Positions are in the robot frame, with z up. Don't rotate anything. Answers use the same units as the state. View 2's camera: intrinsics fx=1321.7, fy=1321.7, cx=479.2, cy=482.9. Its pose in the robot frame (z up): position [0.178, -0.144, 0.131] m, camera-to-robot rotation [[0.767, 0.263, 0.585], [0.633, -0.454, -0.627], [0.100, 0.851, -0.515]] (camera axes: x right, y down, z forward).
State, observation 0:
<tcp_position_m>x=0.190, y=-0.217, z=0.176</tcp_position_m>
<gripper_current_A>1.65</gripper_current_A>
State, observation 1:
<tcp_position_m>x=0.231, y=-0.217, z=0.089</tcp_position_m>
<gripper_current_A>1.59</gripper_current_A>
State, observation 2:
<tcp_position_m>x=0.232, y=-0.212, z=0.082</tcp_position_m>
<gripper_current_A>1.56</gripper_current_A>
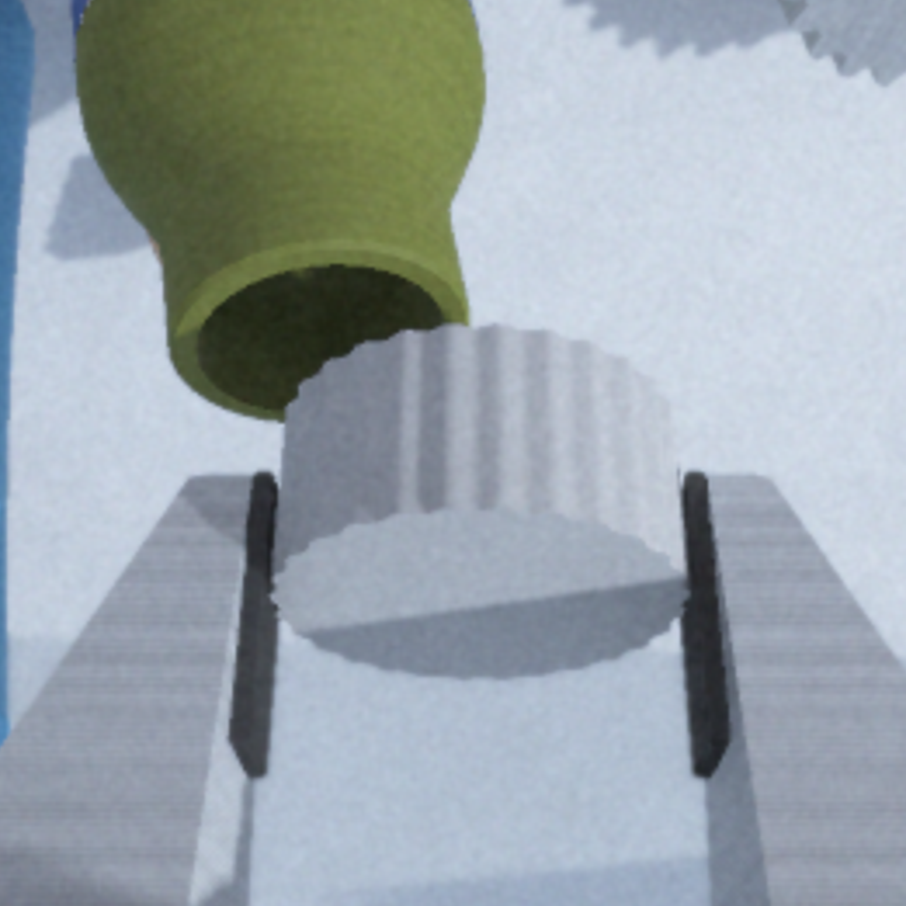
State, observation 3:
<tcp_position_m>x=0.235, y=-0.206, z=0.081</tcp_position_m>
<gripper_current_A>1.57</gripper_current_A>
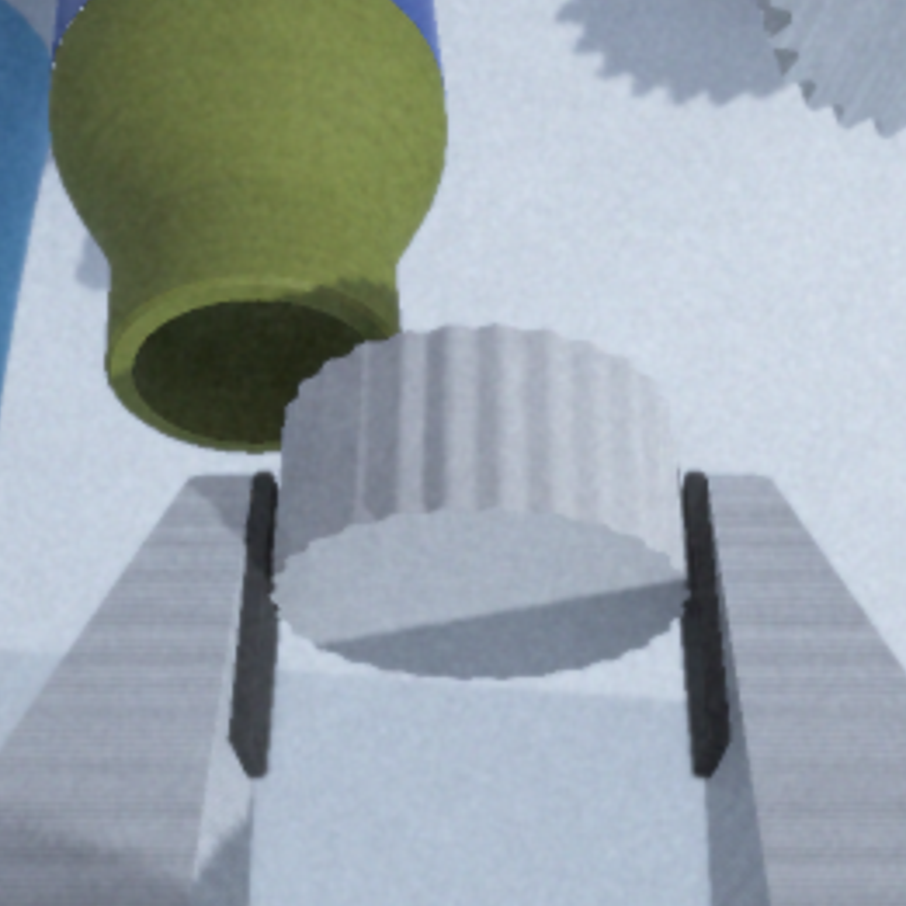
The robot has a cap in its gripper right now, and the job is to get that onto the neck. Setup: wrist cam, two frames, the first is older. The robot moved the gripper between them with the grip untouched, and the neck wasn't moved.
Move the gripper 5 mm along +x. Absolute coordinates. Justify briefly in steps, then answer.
Now at x=0.235, y=-0.206, z=0.081
Move by x=0.005, y=0.000, z=0.000
x: 0.235 + 0.005 = 0.240
y: -0.206 + 0.000 = -0.206
z: 0.081 + 0.000 = 0.081
Answer: x=0.240, y=-0.206, z=0.081
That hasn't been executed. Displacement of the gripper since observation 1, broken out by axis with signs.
x=0.004, y=0.011, z=-0.008
